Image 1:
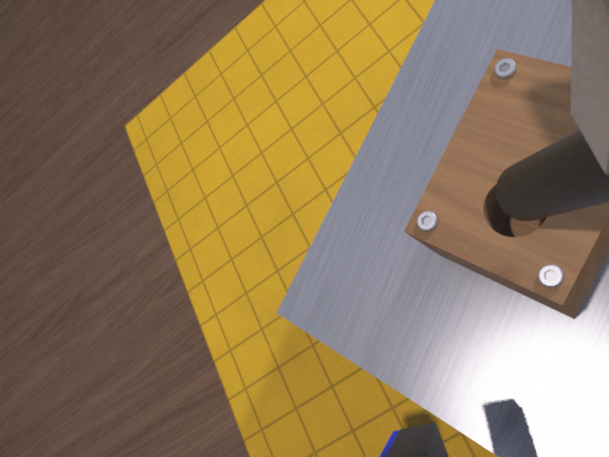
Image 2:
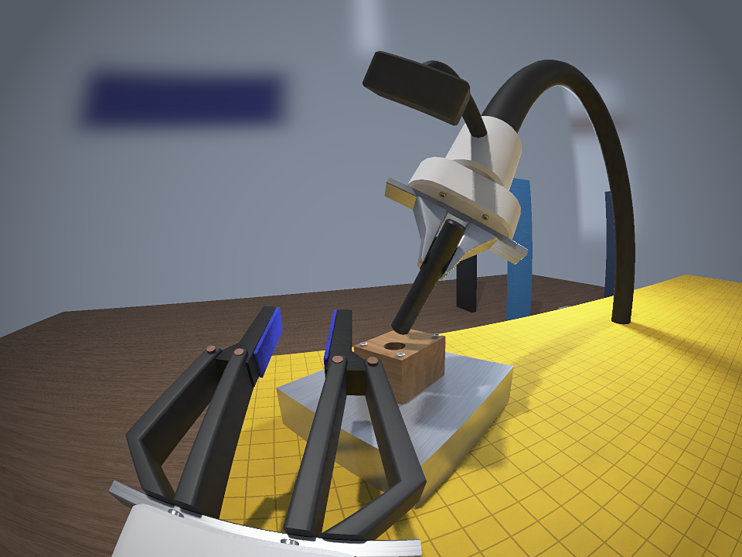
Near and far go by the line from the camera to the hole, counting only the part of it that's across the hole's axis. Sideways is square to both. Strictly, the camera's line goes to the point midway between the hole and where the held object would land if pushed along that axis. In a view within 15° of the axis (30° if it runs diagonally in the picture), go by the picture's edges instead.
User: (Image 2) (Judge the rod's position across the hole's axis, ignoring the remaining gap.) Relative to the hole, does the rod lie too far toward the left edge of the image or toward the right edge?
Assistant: It lies too far toward the right edge.
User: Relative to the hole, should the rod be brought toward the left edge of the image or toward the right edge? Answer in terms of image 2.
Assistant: It should be brought toward the left edge.
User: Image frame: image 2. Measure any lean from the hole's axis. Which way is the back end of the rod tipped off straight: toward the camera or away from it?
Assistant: The back end is tipped toward the camera.
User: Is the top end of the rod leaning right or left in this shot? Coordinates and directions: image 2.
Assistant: Right.
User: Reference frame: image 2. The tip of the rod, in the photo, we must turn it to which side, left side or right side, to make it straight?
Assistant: right
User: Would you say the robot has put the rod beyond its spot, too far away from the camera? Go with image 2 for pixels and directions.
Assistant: No
